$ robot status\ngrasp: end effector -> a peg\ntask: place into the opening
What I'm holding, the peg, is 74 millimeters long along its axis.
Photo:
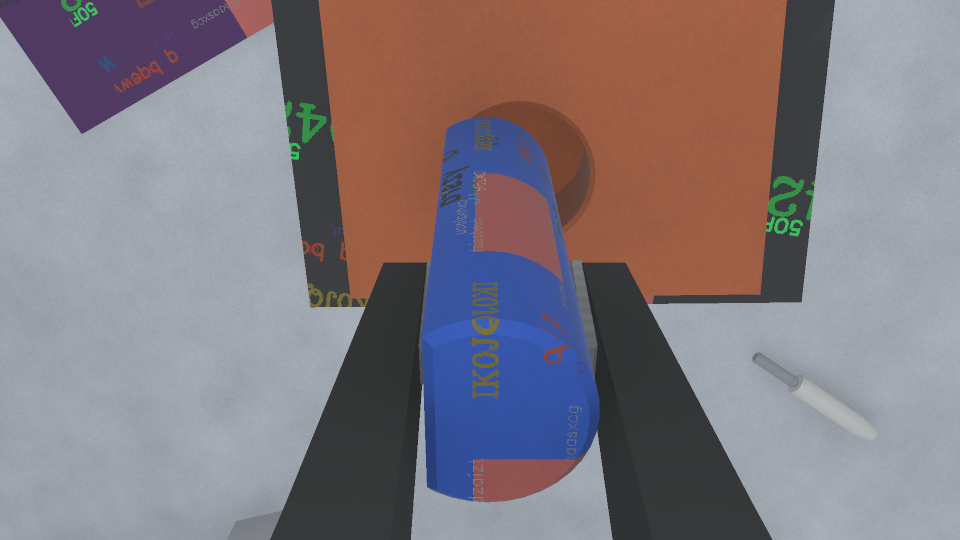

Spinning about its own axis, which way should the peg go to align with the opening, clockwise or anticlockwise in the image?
It should go anticlockwise.

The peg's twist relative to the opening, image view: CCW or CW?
CW

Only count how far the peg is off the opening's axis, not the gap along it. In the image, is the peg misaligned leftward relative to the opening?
Yes

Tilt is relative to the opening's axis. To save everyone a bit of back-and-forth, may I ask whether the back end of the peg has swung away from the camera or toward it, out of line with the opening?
Away

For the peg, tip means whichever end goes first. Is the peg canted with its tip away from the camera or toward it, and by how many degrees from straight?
Tip toward the camera, 3.4°

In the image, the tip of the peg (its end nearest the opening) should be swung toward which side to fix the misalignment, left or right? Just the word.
right
